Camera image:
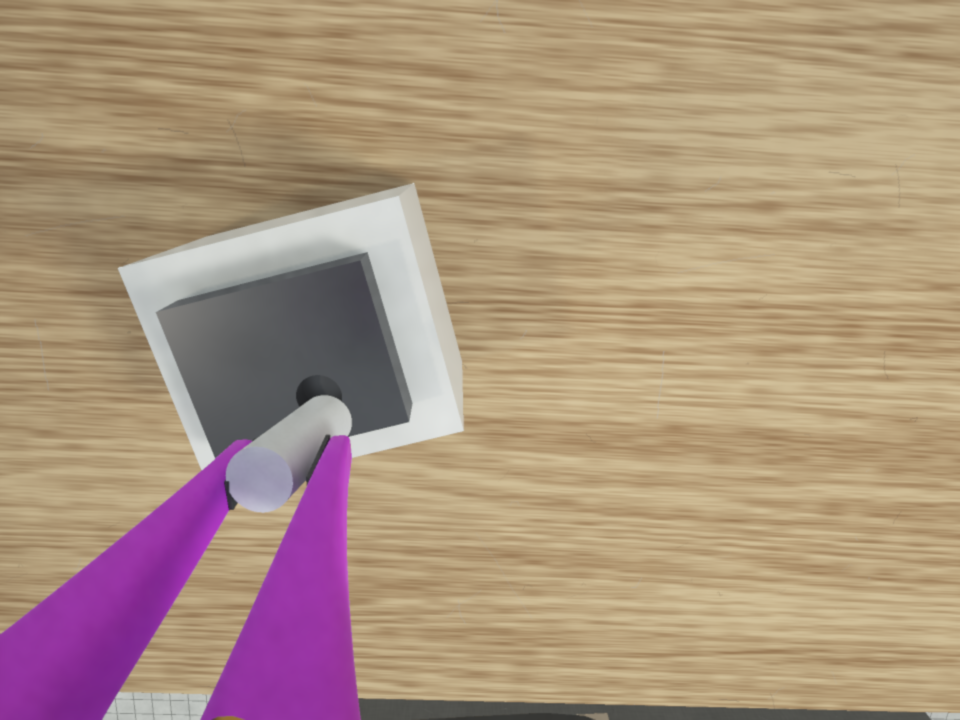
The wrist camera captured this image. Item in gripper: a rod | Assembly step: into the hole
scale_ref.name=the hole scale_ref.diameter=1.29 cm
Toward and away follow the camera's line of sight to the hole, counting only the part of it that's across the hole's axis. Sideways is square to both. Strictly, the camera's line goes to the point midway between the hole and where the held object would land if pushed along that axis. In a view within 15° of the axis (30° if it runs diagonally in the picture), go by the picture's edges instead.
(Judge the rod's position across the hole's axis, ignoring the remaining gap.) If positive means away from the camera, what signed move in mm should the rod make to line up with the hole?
+8.7 mm

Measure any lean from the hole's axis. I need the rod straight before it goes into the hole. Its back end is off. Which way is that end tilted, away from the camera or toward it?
Toward the camera.

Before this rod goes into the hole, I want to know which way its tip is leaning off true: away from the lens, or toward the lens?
Away from the lens

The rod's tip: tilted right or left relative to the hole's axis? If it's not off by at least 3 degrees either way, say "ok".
Right

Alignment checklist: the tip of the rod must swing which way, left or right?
left
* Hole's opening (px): (319, 396)
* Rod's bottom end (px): (325, 420)
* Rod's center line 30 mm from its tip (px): (277, 463)
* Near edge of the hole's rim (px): (328, 377)
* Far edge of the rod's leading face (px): (314, 442)
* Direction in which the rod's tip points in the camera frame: [0.09, -0.18, 0.98]
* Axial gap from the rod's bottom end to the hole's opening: 3.11 cm
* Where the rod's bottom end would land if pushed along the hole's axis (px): (346, 377)
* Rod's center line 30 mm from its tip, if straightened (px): (296, 481)
